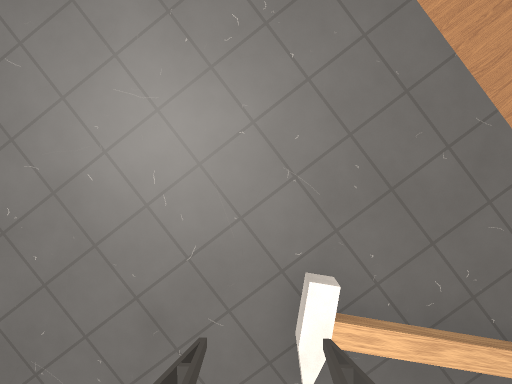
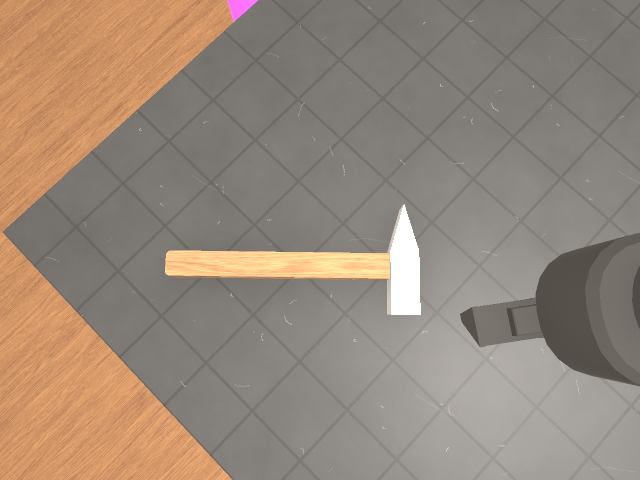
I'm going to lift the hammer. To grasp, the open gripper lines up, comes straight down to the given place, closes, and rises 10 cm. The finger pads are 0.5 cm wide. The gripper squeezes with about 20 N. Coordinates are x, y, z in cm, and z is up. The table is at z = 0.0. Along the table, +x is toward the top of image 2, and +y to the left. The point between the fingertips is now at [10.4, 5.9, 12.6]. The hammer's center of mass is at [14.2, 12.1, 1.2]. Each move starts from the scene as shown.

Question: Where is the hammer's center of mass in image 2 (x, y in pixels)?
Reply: [387, 269]

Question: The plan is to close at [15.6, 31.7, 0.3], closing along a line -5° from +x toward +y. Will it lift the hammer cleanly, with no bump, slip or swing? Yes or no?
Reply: No

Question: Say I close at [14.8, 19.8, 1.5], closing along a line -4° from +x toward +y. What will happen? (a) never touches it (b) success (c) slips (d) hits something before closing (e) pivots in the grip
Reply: e

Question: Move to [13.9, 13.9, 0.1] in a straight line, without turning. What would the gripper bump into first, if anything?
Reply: The hammer

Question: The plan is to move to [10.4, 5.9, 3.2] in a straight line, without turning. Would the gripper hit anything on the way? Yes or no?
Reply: No

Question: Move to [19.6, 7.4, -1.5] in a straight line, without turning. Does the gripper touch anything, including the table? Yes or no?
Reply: Yes
